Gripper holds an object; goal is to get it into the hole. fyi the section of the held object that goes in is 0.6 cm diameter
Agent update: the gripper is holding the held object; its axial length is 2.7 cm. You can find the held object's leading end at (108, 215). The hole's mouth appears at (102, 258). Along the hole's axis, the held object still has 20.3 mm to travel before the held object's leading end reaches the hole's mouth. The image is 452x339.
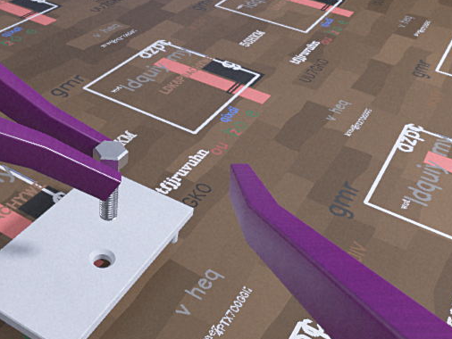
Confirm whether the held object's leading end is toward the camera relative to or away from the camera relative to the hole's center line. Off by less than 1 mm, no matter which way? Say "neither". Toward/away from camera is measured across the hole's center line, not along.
neither
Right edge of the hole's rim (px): (111, 258)
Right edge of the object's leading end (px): (117, 215)
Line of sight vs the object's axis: 47°
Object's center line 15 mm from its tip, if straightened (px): (109, 180)
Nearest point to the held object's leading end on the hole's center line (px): (103, 215)
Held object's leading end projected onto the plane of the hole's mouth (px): (106, 258)
